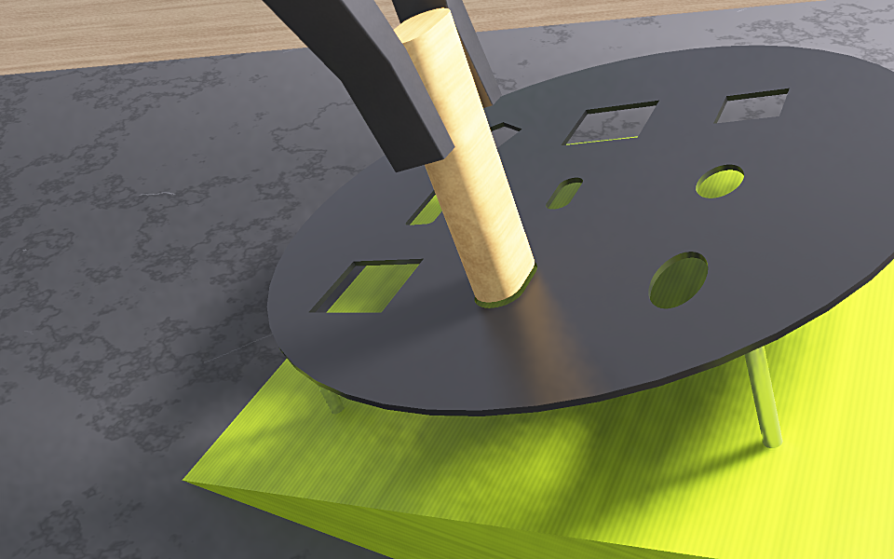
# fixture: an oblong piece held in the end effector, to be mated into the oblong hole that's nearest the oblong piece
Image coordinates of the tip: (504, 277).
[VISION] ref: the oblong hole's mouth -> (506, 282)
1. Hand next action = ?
It's lined up and straight, so push it straight in.
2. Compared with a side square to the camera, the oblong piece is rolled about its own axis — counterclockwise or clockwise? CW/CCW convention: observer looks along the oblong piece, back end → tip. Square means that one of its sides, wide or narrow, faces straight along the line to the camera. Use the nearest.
Clockwise
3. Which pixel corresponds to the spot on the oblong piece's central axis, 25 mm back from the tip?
(479, 207)
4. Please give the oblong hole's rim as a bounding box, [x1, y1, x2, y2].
[474, 258, 537, 307]
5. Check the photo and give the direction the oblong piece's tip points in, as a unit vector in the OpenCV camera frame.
[0.33, 0.81, 0.48]
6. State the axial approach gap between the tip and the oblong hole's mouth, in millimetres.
1.7
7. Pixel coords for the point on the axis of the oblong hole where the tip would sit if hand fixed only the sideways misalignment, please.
(504, 278)
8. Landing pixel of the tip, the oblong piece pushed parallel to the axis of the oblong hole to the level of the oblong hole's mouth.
(506, 282)
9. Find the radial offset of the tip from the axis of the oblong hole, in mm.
0.1
